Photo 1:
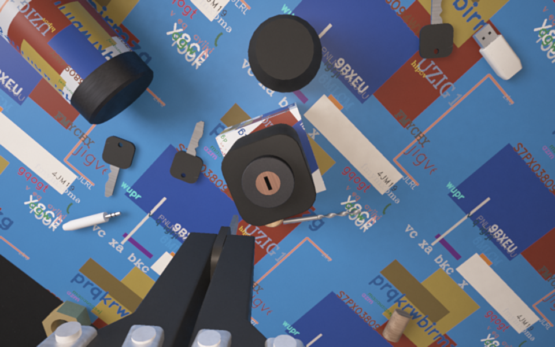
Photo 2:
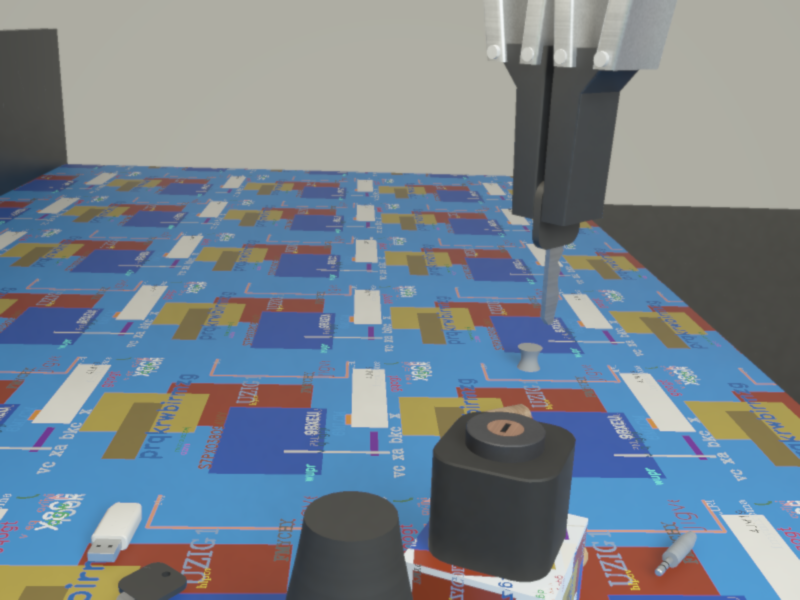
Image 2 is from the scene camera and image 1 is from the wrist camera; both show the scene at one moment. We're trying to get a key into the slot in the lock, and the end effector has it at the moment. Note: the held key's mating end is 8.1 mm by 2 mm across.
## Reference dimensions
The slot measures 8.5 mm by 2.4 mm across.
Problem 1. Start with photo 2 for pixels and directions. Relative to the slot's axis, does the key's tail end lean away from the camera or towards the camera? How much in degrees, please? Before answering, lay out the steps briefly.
If it were straight, the key would be seen about 71° from end-on
It's seen about 71° from end-on
Its tail end leans 71 - 71 = 0°
Final answer: 0°

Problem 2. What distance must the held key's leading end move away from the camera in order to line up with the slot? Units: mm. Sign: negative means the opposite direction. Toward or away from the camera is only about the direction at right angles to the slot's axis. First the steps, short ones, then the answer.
Photo 2: tip at [548, 323], slot at [505, 427]
Photo 1: tip at [236, 220], slot at [268, 183]
Let g be the gap along the axis, d the offset away from photo 2's camera, and s the offset to the right in photo 2
s ≈ 12.6 mm
In photo 2 it looks 38.8 mm out along the axis: 0.9 g + 0.43 d - 0.01 s = 38.8
In photo 1 it looks -11.6 mm across the axis (right is positive): 0.68 d - 0.73 s = -11.6
Solving: g = 44.9 mm, d = -3.5 mm
Final answer: 3.5

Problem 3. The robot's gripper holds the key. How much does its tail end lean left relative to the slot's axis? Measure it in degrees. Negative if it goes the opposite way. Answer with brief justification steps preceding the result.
Tip at [548, 323]
30 mm back along its center line: [555, 243]
If it were straight, that would be at [555, 243]
The difference has a component of 0.5 px left
At about 2.87 px/mm, that's 0.5 / 2.87 = 0.2 mm
Its tail end leans asin(0.2 / 30) = 0° that way
Final answer: 0

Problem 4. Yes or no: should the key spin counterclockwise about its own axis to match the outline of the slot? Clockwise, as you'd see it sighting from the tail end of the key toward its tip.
yes
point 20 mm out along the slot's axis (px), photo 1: [266, 194]
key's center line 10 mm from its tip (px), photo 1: [233, 229]
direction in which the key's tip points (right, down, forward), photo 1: [0.02, -0.27, 0.96]
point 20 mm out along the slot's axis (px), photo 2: [509, 379]
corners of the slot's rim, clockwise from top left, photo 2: [505, 423], [511, 424], [505, 433], [499, 431]
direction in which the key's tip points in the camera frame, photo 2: [-0.03, 0.95, 0.30]
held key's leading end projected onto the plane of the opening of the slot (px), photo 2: [538, 435]
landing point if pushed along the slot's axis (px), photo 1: [246, 190]
